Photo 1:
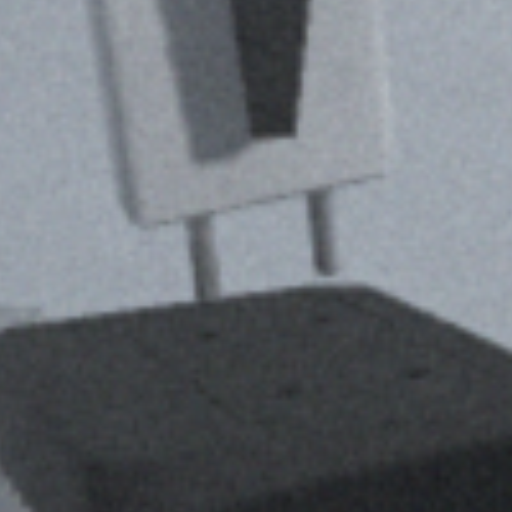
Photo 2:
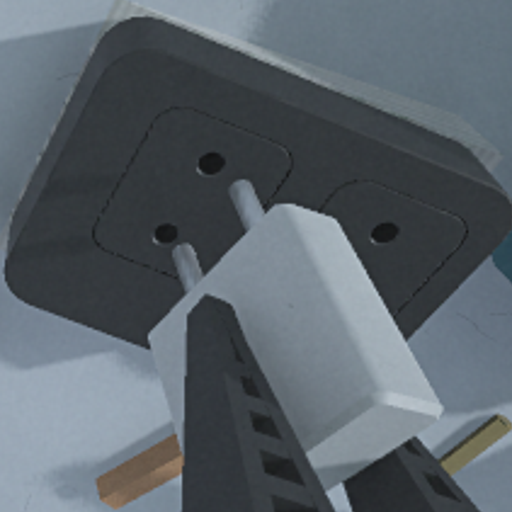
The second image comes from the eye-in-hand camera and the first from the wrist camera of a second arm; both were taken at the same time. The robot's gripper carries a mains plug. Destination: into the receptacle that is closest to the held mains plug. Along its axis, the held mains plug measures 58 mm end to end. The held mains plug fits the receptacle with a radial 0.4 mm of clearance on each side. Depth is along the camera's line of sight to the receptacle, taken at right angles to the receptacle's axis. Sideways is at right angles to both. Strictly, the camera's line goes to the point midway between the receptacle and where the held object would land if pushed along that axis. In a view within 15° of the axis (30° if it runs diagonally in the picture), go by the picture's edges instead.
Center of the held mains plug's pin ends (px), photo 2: (209, 219)
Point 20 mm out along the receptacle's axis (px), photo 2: (198, 253)
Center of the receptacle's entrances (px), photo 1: (258, 328)

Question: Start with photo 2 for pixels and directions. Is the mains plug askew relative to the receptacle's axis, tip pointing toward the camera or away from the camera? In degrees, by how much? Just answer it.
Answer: Toward, 15°
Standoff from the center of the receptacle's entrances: 7 mm

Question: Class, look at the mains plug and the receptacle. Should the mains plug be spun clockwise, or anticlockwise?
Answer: anticlockwise

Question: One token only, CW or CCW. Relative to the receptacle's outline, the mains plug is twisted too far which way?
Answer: CW
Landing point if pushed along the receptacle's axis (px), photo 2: (204, 200)
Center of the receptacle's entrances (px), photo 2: (187, 201)
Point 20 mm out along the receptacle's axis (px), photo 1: (248, 203)
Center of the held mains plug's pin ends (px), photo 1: (269, 285)
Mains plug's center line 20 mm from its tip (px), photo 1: (254, 167)

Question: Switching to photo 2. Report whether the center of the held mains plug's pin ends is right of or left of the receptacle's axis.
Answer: Right

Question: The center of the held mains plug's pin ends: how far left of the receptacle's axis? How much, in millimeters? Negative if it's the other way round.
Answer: -3
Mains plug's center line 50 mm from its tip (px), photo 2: (297, 432)

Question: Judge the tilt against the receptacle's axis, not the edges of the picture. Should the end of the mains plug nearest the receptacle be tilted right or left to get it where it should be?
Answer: right
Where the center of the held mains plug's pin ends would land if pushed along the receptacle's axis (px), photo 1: (273, 331)
